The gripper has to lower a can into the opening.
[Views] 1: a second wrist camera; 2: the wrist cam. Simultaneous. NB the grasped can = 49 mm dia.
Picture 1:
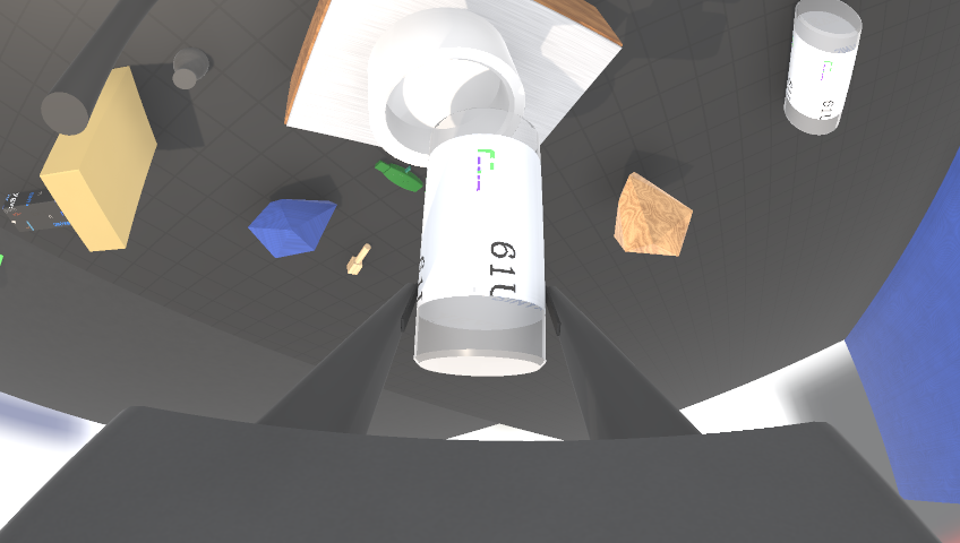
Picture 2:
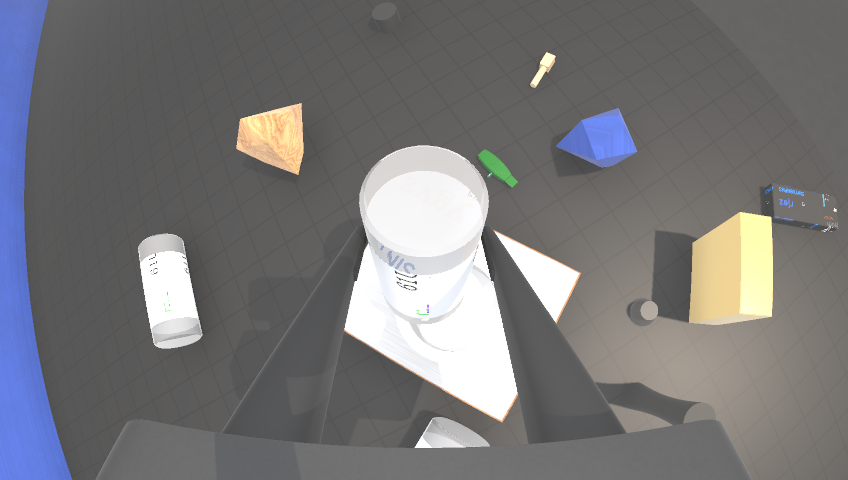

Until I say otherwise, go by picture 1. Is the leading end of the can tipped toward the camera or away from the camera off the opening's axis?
toward
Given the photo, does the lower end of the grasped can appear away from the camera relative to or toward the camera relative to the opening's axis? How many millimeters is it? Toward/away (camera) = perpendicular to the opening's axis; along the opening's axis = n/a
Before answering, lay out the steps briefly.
Leading end at [484, 138], opening at [448, 114]
Gap along the axis ≈ 6.4 mm
Pushed straight in, it lands at [482, 129]
Its miss has a component of 23.1 px away from the camera
Scale that way ≈ 1.64 px/mm
Offset = 23.1 / 1.64 = 14.1 mm
Answer: away, 14.1 mm
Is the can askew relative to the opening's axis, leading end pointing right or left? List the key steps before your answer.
Leading end at [484, 138]
50 mm back along its center line: [482, 239]
If it were straight, that would be at [508, 226]
The difference has a component of 28.5 px left
At about 2.53 px/mm, that's 28.5 / 2.53 = 11.3 mm
Its rear end leans asin(11.3 / 50) = 13° that way, so its leading end points right
Answer: right
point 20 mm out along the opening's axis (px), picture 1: [455, 144]
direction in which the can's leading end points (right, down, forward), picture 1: [0.02, -0.94, 0.35]
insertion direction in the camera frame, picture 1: [-0.18, -0.84, 0.51]
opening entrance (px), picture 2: [451, 305]
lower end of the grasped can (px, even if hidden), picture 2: [423, 284]
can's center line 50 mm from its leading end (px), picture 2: [423, 250]
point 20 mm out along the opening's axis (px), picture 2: [446, 301]
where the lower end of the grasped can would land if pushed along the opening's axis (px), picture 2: [426, 286]
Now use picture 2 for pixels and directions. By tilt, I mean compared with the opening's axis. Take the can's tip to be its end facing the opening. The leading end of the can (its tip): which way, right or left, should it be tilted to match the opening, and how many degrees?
Right, 11°
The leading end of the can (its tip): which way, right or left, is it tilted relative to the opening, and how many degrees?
Left, 11°
